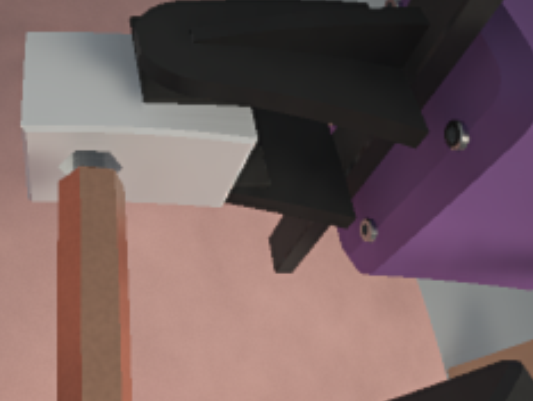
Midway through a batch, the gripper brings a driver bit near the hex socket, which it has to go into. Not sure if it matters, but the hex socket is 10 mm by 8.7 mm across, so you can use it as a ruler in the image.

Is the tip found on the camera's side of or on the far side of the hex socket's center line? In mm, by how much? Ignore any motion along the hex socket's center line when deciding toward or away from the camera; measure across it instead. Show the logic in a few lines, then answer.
Tip at [91, 180], hex socket at [90, 167]
Gap along the axis ≈ 5.3 mm
Pushed straight in, it lands at [90, 152]
Its miss has a component of 14.9 px towards the camera
Scale that way ≈ 3.82 px/mm
Offset = 14.9 / 3.82 = 3.9 mm
Answer: 3.9 mm to the camera's side
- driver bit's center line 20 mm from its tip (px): [93, 308]
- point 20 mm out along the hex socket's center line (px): [93, 283]
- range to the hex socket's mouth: 8.6 cm
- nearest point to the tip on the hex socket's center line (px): [91, 195]
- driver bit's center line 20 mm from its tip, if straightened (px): [94, 308]
